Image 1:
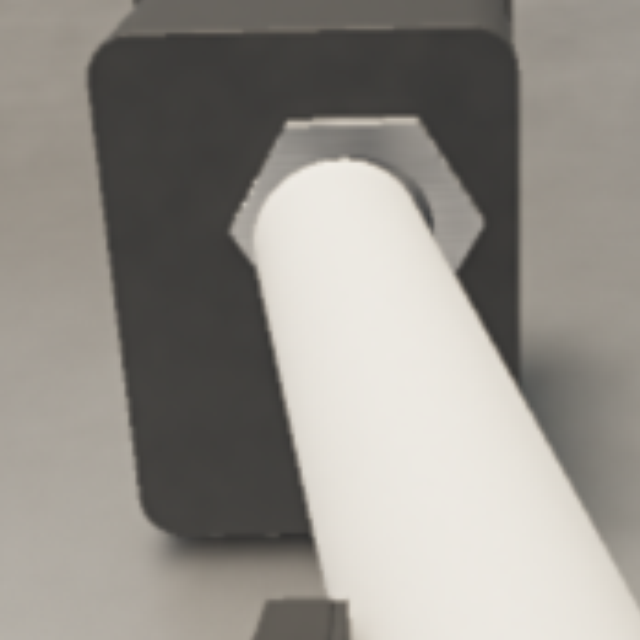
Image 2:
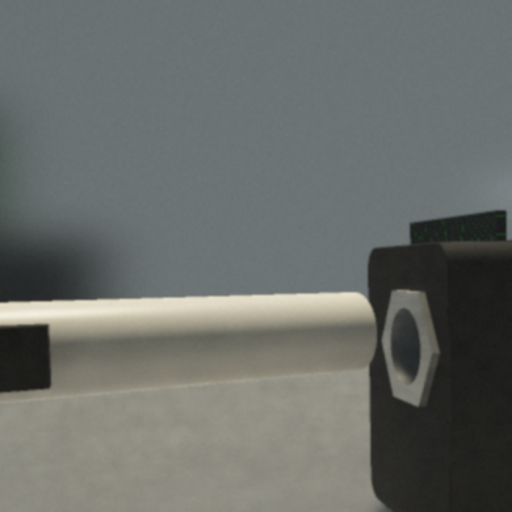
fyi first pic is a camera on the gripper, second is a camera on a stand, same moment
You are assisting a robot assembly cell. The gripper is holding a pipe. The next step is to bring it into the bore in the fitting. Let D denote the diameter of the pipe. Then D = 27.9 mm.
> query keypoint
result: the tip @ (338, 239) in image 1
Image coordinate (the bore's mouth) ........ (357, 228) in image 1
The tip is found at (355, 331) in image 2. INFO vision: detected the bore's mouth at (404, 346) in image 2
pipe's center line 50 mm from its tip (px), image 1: (394, 388)
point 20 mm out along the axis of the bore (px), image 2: (352, 349)
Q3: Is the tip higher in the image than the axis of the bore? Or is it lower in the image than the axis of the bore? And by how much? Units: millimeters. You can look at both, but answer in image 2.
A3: higher, 6.3 mm
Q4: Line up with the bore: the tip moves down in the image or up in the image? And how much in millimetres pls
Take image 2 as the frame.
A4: down, 6.3 mm
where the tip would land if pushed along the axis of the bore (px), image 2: (402, 329)
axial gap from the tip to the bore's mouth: 18.1 mm
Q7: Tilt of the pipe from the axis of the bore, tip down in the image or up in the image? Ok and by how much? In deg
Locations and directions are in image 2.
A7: up, 1°
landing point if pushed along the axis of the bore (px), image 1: (344, 197)
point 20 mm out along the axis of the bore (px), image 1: (350, 276)
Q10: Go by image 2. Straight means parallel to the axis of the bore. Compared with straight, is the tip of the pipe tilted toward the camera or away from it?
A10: The tip is tilted 12° away from the camera.
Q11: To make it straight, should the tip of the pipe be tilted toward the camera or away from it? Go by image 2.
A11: The tip should be tilted 12° toward the camera.
